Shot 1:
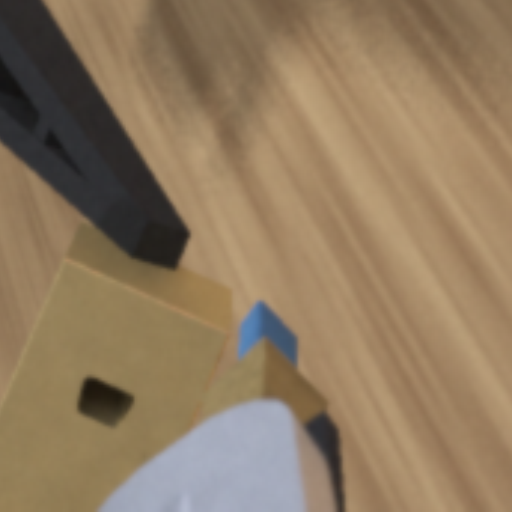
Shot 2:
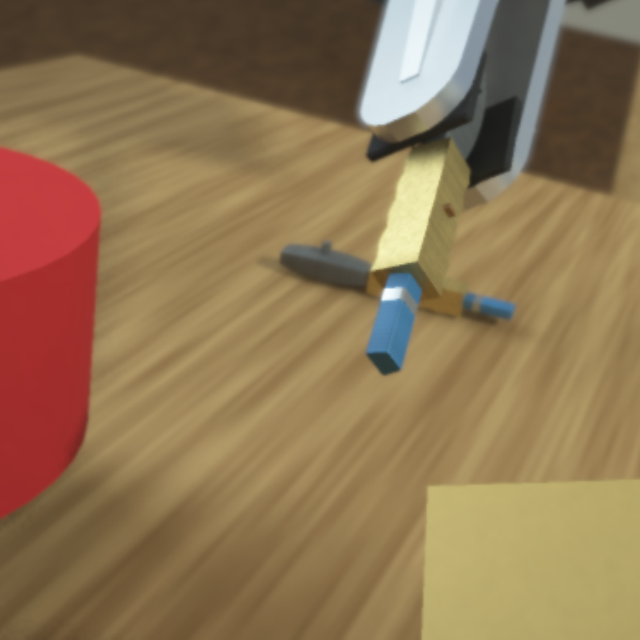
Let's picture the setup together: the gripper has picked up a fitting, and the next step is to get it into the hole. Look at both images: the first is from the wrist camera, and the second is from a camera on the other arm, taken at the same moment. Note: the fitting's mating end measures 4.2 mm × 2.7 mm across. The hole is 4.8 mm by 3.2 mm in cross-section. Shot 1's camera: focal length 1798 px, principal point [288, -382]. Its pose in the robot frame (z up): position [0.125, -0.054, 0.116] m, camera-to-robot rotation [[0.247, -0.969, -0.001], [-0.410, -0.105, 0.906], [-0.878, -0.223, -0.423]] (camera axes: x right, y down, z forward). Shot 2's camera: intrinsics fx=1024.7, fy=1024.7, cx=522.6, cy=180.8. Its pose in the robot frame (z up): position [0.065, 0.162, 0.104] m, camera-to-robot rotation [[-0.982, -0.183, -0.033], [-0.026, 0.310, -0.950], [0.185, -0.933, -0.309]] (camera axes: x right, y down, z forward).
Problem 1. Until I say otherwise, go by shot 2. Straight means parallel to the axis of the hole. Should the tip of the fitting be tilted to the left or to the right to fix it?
The tip should be tilted to the right.

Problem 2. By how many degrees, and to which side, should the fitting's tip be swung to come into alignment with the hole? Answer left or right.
9 degrees, right

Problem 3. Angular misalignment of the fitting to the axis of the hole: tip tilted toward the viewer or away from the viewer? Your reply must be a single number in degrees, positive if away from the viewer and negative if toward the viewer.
-2

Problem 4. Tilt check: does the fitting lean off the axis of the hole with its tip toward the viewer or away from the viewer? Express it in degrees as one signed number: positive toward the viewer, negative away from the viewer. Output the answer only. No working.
2

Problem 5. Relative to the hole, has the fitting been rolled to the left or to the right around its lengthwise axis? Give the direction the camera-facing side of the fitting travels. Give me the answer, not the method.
Left

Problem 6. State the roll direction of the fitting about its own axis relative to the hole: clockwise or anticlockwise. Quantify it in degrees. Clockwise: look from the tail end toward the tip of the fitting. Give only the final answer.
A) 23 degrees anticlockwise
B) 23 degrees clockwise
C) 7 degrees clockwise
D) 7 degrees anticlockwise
B

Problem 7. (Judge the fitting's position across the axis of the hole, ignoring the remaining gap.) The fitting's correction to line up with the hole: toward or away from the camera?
Toward

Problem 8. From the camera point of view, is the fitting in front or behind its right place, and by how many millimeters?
Behind, 9.0 mm

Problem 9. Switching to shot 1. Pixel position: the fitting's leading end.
[267, 329]

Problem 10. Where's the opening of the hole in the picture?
[103, 402]

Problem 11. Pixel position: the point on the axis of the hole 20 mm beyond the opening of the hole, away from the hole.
[82, 482]

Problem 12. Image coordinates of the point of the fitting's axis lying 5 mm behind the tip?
[266, 359]

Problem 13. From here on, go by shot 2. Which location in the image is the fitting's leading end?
[384, 363]

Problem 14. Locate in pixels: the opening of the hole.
[547, 528]

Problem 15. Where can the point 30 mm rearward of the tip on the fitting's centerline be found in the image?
[436, 176]

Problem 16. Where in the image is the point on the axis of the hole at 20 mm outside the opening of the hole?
[538, 339]

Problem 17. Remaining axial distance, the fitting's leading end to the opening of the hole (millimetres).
23.4 mm

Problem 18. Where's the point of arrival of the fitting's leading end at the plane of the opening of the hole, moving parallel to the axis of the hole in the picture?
[366, 575]

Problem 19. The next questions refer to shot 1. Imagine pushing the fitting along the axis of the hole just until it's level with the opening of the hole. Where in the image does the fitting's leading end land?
[264, 260]

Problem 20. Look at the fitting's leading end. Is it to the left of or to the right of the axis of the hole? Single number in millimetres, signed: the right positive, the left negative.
13.9

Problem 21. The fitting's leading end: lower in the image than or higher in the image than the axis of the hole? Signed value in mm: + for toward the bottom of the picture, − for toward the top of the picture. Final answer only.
-11.8

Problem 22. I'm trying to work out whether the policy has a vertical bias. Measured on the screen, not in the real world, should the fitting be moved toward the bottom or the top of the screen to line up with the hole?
Bottom
